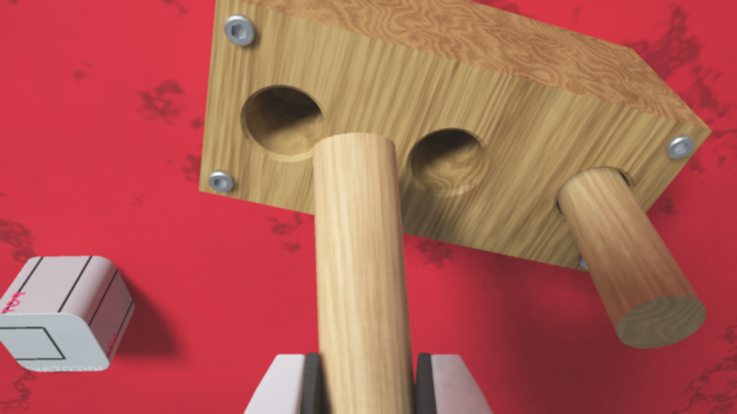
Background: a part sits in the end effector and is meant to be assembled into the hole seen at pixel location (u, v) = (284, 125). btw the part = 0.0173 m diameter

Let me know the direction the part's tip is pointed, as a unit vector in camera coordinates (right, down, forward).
[-0.06, -0.96, 0.27]

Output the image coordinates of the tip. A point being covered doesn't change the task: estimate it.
[354, 149]

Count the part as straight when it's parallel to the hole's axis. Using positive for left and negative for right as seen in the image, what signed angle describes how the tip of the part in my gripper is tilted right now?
9°

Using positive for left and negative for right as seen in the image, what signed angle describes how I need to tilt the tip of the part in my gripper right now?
-9°

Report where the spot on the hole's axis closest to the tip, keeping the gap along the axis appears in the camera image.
[275, 165]

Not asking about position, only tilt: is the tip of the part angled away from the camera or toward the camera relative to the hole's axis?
toward

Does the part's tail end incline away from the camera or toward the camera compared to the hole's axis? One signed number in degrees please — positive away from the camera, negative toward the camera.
33

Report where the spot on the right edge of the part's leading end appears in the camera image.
[394, 150]

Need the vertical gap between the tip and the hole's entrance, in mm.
16.7 mm

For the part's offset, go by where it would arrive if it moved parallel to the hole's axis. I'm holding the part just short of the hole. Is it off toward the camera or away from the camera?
It's off toward the camera.

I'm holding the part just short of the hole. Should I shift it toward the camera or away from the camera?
I should shift it away from the camera.

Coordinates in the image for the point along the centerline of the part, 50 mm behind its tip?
[368, 404]

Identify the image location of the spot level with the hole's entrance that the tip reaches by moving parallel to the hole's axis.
[355, 110]

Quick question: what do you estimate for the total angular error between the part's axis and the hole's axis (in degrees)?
35°
